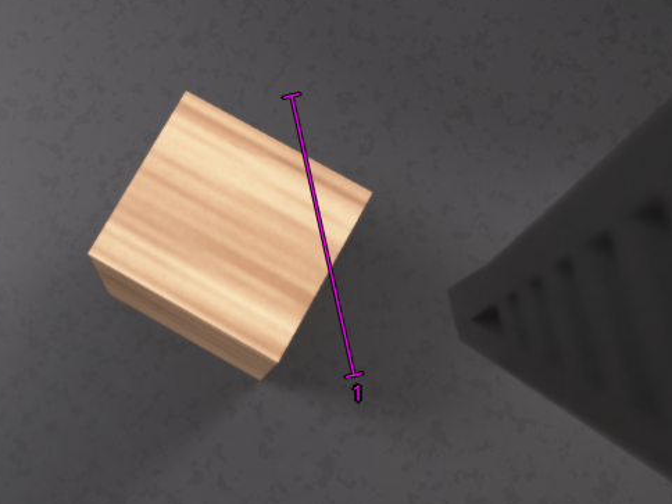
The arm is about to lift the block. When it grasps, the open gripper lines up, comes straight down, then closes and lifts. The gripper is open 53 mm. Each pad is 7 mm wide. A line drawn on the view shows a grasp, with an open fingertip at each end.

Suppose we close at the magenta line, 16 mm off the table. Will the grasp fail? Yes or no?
Yes
